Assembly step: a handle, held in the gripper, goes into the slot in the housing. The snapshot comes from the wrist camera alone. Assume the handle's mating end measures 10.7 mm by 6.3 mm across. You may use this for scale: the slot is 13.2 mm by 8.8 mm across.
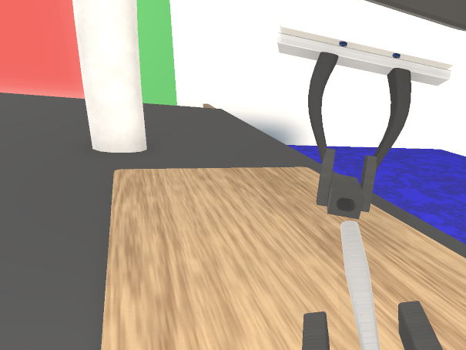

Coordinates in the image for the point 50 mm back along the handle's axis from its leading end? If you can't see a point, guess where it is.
(355, 263)
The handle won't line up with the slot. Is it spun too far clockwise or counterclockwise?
It's spun 15° too far counterclockwise.
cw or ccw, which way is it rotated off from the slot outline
ccw
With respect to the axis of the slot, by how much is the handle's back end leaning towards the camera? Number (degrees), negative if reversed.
1
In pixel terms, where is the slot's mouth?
(346, 204)
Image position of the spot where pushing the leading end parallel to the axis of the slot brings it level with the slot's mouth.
(345, 208)
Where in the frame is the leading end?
(348, 223)
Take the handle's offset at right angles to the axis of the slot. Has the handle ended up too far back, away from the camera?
Yes
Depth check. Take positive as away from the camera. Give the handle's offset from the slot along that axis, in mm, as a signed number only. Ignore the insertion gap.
+2.5
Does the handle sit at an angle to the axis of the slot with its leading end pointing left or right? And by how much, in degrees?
Right, 2°
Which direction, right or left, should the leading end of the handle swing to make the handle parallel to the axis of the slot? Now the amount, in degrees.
Left, 2°
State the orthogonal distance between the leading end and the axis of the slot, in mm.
2.8 mm
